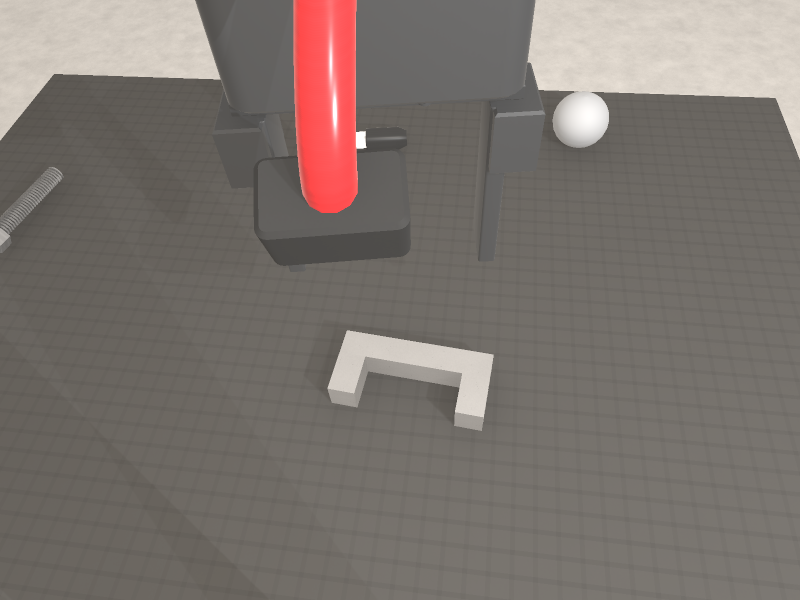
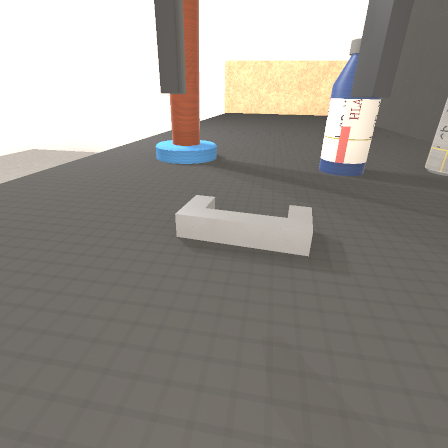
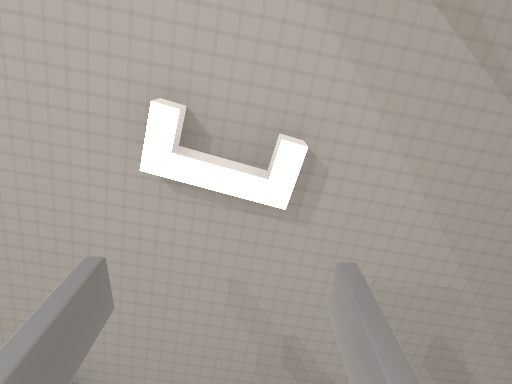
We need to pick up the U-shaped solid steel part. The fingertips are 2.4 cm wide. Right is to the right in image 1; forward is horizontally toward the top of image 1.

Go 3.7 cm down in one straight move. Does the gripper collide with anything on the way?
No
